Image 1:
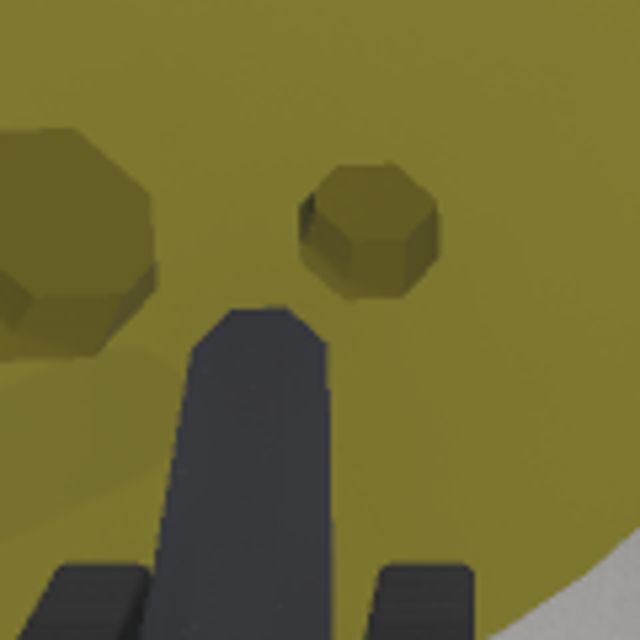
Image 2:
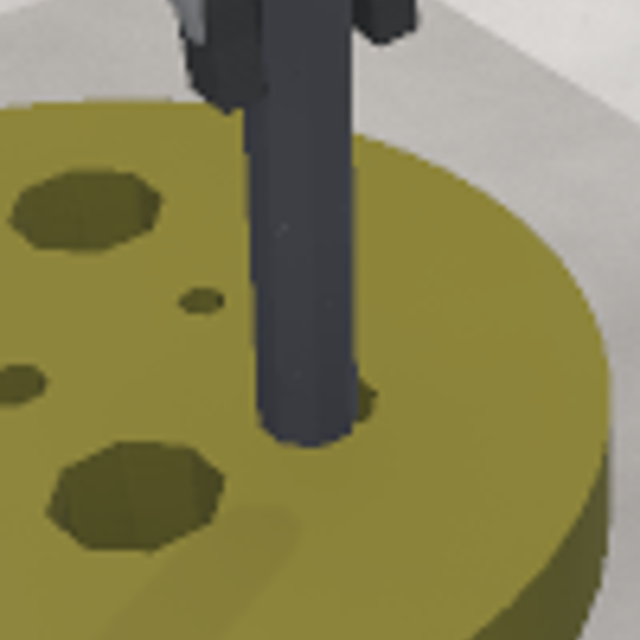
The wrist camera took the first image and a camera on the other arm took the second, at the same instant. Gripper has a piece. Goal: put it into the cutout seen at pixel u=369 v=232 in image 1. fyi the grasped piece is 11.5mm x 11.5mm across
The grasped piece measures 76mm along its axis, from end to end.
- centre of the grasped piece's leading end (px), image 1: (260, 372)
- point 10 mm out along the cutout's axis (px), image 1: (365, 263)
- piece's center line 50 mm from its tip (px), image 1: (241, 629)
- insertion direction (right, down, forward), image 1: [-0.06, -0.24, 0.97]
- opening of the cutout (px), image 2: (327, 402)
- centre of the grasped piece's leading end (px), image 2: (308, 418)
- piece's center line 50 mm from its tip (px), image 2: (296, 54)
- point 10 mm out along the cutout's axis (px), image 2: (322, 340)
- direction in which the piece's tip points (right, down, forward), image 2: [-0.08, 0.76, 0.64]
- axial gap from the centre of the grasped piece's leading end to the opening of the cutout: 7.9 mm
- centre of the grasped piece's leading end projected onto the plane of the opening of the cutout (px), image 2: (312, 468)
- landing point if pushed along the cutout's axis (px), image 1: (268, 343)
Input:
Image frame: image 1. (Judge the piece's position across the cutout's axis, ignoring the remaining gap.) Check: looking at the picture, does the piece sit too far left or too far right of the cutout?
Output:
Too far left
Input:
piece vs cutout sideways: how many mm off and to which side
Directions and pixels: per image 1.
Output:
6.8 mm, left
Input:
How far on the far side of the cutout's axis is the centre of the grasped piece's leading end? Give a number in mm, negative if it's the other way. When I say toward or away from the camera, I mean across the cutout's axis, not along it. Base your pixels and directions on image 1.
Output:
11.8
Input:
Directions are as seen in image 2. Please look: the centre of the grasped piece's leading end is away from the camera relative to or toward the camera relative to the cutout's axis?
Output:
toward
